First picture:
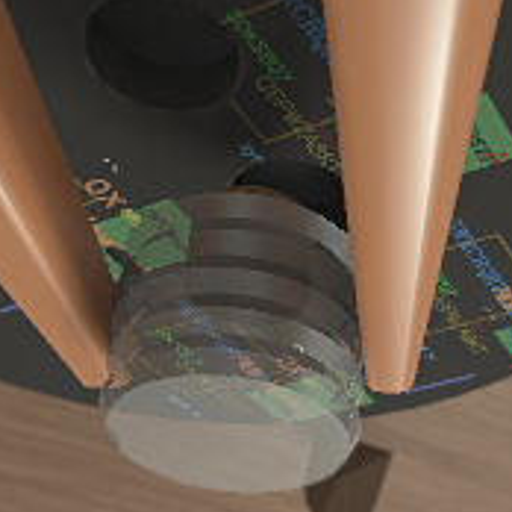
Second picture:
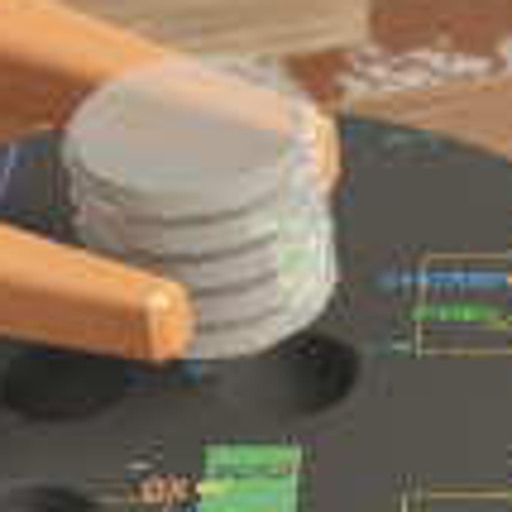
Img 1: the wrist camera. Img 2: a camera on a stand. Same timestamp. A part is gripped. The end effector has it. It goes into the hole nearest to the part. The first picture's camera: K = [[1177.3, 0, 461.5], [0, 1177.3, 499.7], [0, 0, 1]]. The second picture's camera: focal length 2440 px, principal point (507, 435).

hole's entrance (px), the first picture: (293, 207)
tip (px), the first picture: (254, 224)
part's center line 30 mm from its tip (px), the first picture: (235, 395)
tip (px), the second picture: (222, 327)
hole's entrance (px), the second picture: (287, 371)
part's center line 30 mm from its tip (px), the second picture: (195, 161)
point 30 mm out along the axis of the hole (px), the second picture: (265, 211)
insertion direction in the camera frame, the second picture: [0.05, 0.74, 0.67]
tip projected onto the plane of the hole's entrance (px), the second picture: (230, 376)
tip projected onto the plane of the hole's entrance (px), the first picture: (259, 175)
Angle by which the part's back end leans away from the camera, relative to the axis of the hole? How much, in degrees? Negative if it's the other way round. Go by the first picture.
0
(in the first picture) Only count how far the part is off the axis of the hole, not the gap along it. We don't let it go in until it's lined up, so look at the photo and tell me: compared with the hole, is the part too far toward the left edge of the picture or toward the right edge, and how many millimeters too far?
Toward the left edge, 5.8 mm
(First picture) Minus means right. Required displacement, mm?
-5.8 mm
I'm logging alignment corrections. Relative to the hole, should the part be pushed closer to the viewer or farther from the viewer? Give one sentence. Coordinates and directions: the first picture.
It should be pushed farther from the viewer.
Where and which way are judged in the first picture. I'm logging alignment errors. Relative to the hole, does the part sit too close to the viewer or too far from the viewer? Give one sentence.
It sits too close to the viewer.
